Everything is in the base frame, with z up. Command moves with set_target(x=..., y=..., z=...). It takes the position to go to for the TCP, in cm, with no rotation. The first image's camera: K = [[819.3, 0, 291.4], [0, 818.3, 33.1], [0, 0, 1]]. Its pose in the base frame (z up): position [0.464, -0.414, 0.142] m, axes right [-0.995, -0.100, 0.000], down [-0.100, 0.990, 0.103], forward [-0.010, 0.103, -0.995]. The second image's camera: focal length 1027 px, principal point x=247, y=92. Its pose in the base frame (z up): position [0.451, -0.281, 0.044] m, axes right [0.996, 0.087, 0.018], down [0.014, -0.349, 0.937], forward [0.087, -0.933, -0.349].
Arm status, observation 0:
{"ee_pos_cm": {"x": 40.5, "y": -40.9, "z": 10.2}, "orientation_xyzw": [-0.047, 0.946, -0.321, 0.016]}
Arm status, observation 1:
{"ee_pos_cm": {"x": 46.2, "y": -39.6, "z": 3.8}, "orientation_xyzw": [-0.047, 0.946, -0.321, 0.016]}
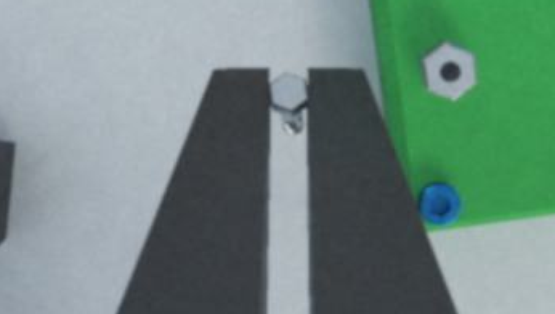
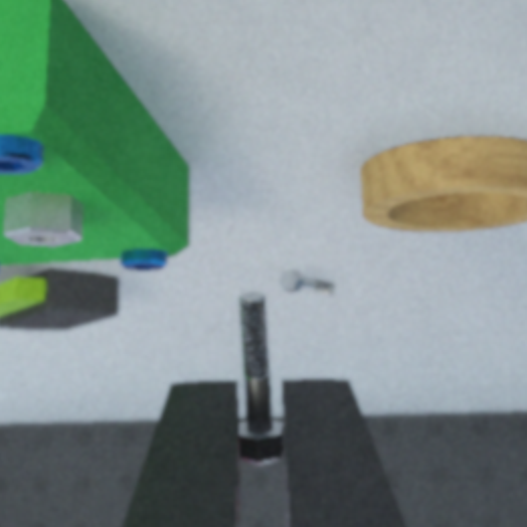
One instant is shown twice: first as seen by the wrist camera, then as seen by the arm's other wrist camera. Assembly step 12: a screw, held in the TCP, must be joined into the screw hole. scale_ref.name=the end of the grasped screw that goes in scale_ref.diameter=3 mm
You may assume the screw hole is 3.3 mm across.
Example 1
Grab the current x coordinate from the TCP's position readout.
46.2

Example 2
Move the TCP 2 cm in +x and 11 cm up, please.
set_target(x=48.2, y=-39.6, z=14.8)

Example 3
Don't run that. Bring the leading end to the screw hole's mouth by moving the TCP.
set_target(x=43.9, y=-40.5, z=3.0)
